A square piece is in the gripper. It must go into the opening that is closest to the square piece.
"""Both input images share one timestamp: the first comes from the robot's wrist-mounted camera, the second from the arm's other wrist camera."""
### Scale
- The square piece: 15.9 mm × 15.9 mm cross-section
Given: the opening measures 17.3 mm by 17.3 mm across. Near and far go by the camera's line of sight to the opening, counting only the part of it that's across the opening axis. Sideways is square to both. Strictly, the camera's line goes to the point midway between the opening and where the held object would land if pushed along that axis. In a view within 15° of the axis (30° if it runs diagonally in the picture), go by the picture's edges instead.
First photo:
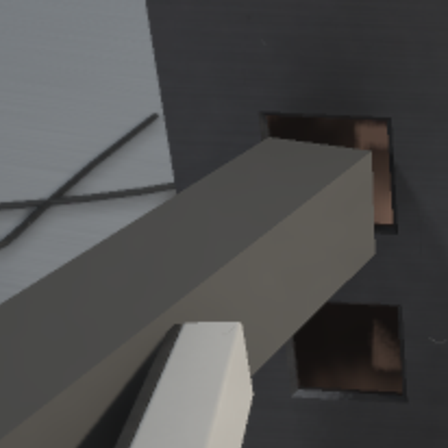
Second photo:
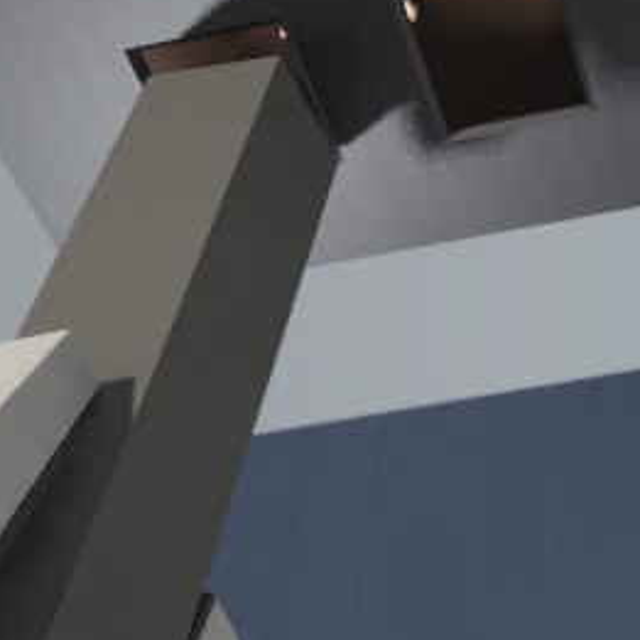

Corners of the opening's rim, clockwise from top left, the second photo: [134, 55], [278, 25], [334, 157], [199, 183]
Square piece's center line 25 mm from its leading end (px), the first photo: [230, 268]
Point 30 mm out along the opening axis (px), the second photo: [151, 253]
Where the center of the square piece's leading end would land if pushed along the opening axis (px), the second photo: [253, 106]
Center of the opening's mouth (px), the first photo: [329, 174]
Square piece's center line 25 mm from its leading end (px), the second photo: [183, 275]
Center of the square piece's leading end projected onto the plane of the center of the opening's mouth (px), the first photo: [329, 186]
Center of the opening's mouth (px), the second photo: [237, 107]
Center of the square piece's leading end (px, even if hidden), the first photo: [324, 193]
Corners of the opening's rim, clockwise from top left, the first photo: [264, 117], [385, 123], [391, 229], [276, 223]
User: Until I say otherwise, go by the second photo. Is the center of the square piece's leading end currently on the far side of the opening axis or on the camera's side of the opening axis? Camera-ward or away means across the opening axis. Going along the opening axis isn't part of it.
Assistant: Camera's side
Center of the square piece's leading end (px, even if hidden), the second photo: [248, 115]
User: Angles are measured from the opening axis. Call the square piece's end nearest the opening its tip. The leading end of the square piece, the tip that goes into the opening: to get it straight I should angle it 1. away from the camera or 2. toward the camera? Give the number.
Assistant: 1
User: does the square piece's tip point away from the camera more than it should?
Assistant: no
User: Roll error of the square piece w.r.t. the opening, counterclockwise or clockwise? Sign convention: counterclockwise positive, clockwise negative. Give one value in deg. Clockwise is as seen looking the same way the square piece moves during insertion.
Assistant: 0
